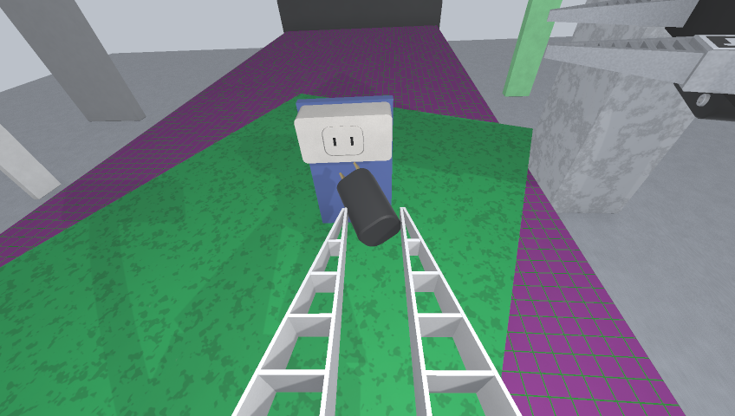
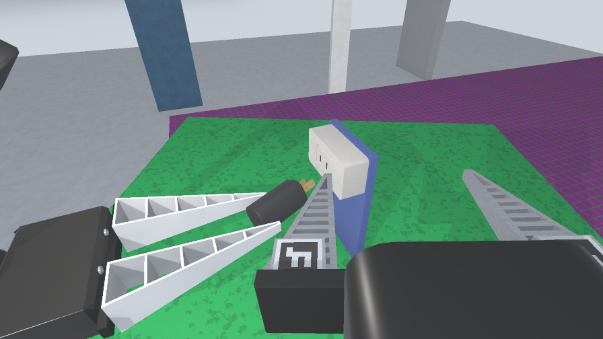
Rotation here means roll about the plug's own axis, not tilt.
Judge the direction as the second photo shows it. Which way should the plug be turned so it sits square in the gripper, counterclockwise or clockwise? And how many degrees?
clockwise, 28 degrees

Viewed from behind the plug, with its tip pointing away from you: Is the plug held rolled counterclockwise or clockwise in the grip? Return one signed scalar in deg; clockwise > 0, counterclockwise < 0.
-28

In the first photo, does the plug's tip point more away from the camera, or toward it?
away

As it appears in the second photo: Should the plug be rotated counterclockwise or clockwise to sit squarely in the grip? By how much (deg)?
clockwise, 28 degrees
